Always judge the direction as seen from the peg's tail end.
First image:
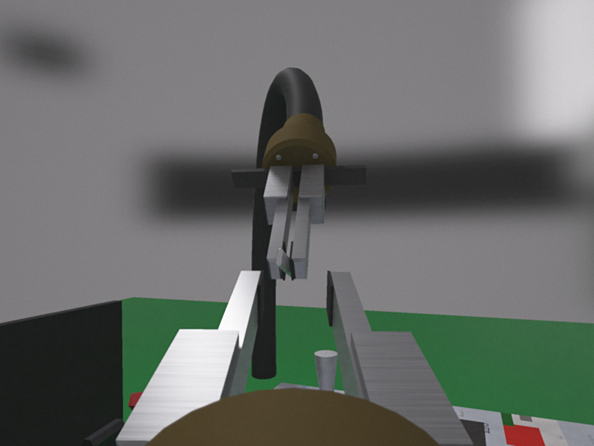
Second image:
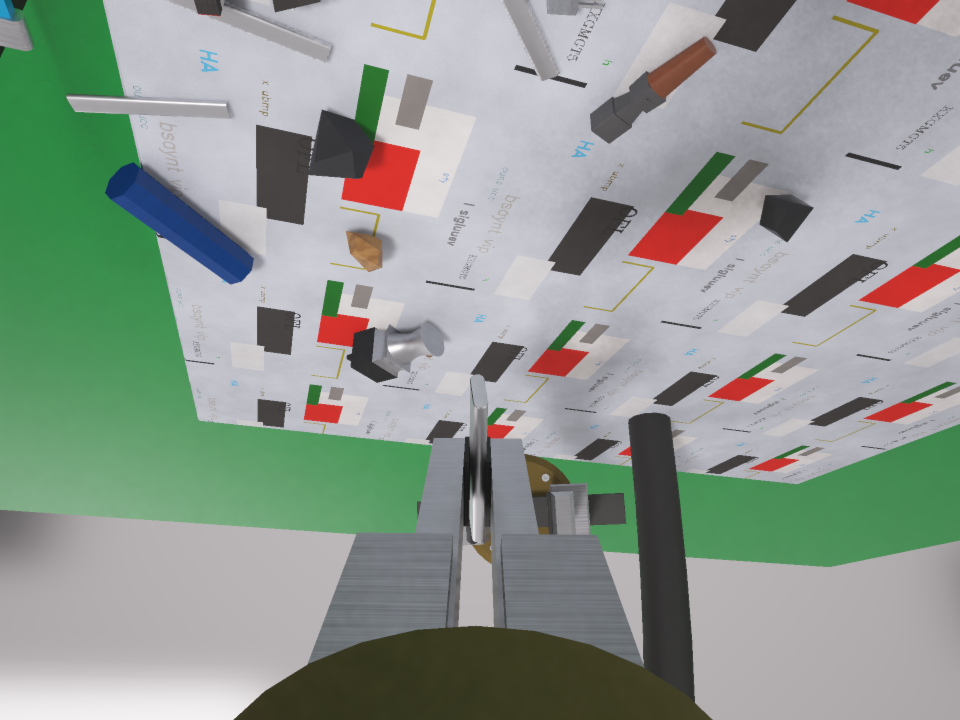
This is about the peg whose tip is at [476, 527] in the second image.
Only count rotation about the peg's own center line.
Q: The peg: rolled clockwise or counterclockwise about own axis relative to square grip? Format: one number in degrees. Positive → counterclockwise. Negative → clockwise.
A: +7
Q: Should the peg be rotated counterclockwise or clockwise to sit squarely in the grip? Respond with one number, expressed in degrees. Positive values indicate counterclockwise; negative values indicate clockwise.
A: -7
